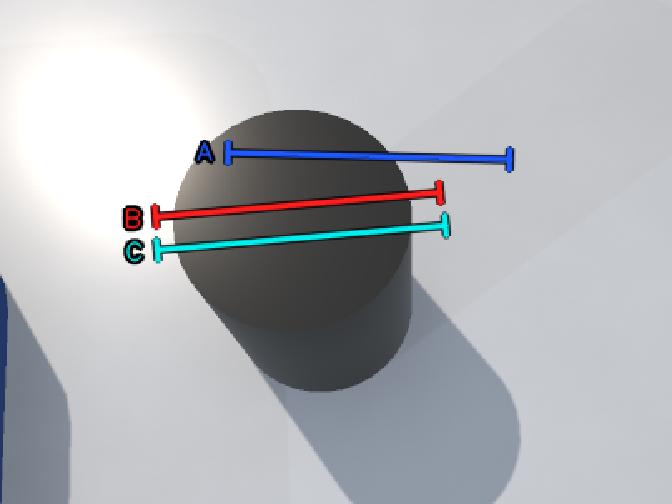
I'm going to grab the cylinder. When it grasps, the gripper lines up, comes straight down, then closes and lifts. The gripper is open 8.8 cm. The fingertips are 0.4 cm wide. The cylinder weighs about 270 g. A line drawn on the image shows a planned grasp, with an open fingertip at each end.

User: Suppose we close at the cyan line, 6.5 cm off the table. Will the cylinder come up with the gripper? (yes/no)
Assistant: yes
